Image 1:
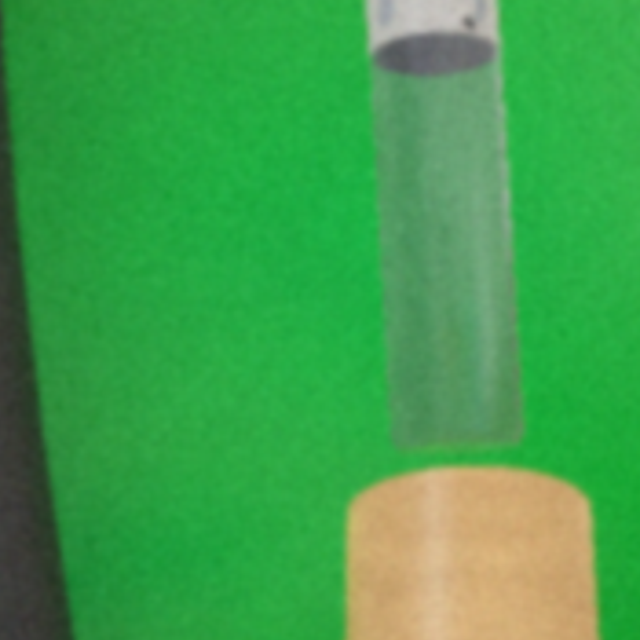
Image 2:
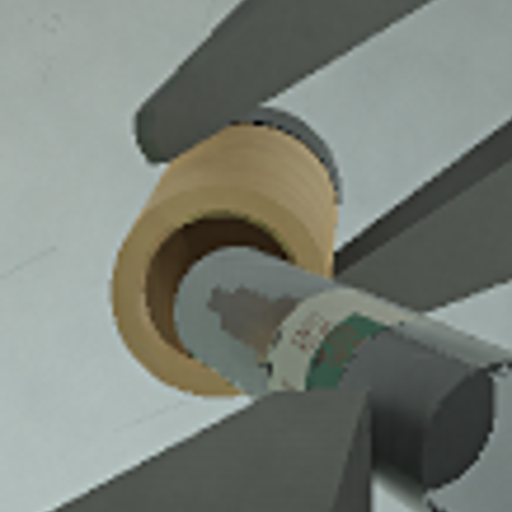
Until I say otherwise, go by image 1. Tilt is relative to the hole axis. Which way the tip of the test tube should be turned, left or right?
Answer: It should be turned to the left.

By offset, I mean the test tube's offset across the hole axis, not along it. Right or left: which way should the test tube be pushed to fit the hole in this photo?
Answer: It should be pushed to the right.

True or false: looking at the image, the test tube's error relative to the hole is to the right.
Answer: False

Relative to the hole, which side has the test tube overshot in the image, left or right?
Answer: Left

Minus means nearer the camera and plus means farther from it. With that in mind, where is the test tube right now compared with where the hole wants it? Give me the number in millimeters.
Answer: -1.5 mm

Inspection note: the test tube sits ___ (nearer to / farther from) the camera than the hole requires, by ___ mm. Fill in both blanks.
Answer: Nearer to, 1.5 mm

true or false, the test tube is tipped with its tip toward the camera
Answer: false

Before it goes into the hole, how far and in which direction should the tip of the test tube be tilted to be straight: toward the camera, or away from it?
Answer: 20° toward the camera
